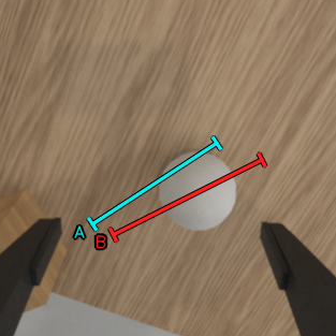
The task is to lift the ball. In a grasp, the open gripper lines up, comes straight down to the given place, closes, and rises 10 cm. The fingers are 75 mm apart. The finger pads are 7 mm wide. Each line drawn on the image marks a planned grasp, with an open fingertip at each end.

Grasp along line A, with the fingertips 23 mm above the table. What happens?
A finger catches its edge, and pushes it aside.
